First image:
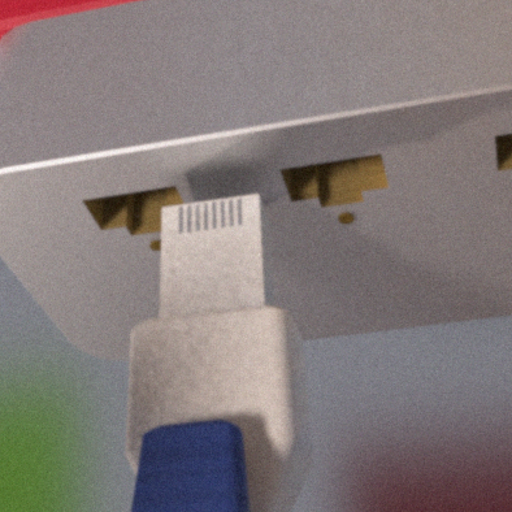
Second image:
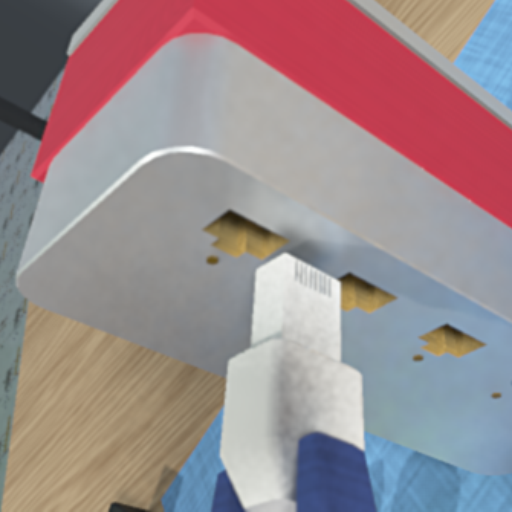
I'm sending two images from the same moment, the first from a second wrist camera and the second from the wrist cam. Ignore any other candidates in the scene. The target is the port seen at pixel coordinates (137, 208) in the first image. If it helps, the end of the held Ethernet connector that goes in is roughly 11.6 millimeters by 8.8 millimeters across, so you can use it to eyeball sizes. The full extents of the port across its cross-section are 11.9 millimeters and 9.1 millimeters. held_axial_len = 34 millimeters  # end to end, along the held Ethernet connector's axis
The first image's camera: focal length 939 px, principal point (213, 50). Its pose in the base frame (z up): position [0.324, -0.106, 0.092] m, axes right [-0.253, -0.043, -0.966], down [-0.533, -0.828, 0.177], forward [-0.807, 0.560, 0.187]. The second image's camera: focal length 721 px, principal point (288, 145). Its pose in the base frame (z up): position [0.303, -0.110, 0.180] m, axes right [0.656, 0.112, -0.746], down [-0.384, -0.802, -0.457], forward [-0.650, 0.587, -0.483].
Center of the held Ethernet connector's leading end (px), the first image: (216, 213)
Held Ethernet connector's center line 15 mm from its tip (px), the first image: (218, 333)
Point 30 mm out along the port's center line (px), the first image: (120, 457)
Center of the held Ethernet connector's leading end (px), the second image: (298, 274)
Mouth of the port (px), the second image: (246, 235)
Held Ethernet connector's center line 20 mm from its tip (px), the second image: (295, 400)
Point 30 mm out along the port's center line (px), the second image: (236, 432)
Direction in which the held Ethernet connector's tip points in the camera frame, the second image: [0.03, -0.75, 0.66]
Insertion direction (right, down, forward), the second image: [0.00, -0.73, 0.69]
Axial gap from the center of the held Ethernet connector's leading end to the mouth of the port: 2.7 mm
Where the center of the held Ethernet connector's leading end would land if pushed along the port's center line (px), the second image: (298, 259)
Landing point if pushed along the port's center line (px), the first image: (216, 194)

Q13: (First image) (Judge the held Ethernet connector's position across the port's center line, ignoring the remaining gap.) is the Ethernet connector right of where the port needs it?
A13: yes

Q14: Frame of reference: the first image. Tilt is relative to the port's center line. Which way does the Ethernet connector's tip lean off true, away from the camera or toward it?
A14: Toward

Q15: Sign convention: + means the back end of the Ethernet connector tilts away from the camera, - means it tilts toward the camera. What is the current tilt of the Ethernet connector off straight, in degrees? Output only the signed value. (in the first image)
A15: +3

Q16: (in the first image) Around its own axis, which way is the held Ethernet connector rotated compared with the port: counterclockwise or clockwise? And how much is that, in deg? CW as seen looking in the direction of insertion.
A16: 1° clockwise

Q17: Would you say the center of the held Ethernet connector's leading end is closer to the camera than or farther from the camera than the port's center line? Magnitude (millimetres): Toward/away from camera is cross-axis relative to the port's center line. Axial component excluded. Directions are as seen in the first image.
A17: 3.5 mm closer

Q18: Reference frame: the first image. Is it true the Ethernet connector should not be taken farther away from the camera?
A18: No

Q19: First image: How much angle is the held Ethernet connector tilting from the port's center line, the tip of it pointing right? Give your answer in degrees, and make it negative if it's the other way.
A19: -1

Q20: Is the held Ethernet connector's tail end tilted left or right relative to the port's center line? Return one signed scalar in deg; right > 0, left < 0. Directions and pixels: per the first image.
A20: 1

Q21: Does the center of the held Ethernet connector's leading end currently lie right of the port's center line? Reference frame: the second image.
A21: Yes

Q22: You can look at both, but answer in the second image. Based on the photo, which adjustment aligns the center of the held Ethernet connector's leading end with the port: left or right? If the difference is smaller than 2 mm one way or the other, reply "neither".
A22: Left

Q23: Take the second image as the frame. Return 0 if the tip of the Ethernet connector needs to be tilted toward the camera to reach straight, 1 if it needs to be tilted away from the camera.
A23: 1
